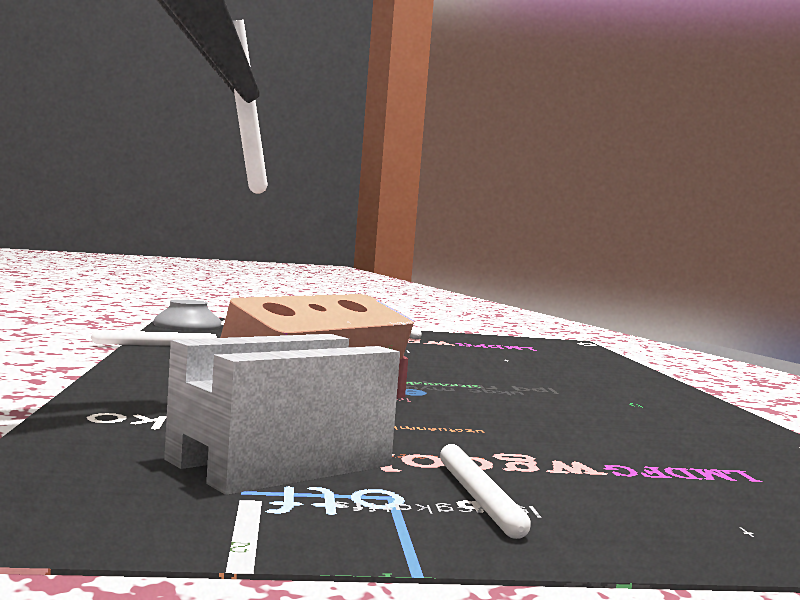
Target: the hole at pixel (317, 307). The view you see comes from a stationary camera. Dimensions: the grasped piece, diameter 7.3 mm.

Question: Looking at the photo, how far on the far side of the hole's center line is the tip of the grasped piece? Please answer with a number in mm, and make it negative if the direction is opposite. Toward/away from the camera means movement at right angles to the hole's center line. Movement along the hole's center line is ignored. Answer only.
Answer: -0.1

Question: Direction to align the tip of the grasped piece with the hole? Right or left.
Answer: Right

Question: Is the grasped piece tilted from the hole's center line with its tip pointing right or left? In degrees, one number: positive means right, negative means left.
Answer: 22

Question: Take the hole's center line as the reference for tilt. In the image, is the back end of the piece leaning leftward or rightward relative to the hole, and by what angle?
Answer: Leftward, 22°

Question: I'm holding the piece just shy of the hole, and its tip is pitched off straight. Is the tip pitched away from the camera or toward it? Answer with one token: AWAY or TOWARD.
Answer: AWAY

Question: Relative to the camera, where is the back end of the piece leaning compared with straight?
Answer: Toward the camera
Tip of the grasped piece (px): [259, 193]
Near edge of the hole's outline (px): [317, 310]
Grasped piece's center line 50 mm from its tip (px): [239, 60]
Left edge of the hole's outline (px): [308, 305]
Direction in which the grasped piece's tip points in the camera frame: [0.09, 0.94, 0.33]
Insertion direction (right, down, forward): [-0.29, 0.92, 0.26]
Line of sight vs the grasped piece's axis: 79°
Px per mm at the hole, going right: 2.5
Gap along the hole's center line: 38.8 mm
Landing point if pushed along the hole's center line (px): [235, 285]
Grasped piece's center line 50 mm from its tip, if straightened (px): [292, 65]
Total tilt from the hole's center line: 22°
